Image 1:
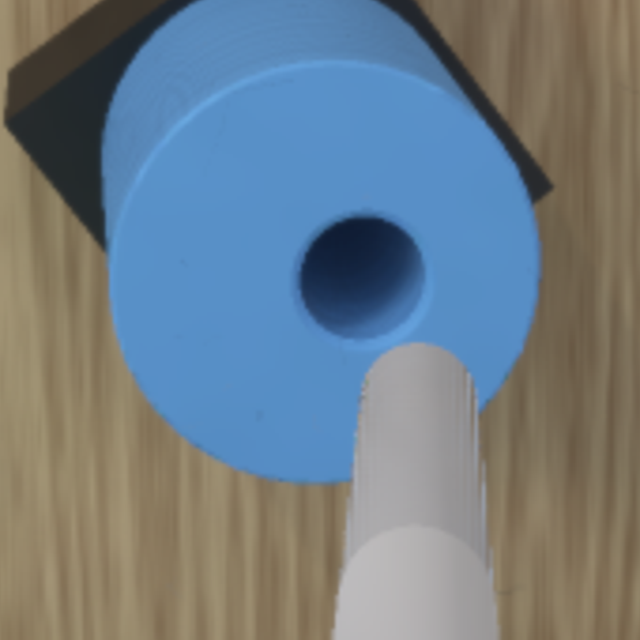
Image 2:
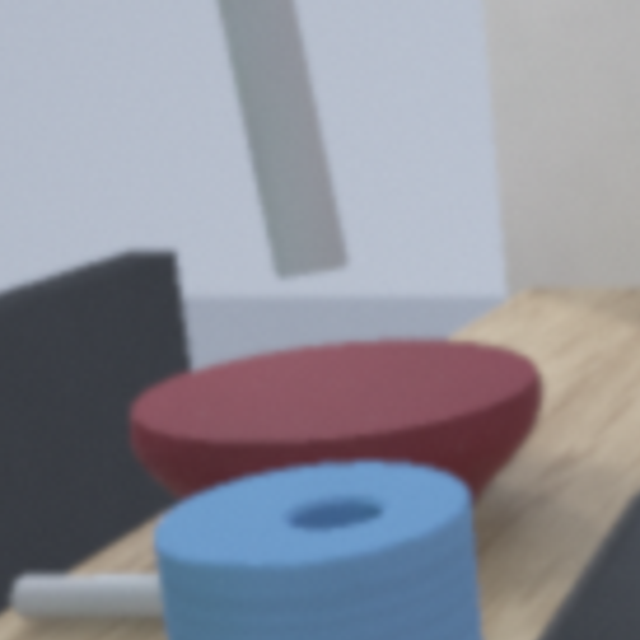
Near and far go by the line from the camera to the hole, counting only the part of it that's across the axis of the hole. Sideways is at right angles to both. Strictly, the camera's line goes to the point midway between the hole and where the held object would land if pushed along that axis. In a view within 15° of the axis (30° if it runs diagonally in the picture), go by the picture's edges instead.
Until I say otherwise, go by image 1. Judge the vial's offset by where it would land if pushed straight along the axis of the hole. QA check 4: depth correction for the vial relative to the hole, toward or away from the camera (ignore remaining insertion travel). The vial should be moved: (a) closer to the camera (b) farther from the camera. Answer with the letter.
b
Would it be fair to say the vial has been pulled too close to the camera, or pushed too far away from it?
pulled
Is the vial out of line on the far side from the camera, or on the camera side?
On the camera side, 1 mm.
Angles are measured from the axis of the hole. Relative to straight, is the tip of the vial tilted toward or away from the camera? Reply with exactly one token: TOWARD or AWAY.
AWAY
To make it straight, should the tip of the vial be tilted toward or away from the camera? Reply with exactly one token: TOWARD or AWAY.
TOWARD
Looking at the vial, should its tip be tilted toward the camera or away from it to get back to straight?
toward
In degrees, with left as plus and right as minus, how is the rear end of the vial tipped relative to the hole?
+6°
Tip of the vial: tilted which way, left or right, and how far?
6° to the right
